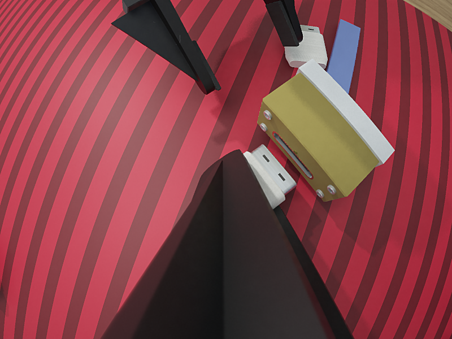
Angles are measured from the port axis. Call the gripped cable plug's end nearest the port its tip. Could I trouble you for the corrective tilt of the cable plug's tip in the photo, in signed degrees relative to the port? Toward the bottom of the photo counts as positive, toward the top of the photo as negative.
-2.3°
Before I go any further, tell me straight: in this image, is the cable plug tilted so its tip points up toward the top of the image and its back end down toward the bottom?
No
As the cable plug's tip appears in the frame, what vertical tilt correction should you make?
Tip tilted up
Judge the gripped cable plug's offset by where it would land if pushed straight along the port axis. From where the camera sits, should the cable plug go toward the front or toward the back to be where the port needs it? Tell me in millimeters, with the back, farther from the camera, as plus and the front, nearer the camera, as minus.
-5.5 mm
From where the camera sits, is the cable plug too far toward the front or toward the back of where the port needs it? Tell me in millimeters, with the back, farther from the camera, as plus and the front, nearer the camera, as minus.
+5.5 mm
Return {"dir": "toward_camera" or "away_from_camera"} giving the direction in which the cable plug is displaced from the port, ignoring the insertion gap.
{"dir": "away_from_camera"}
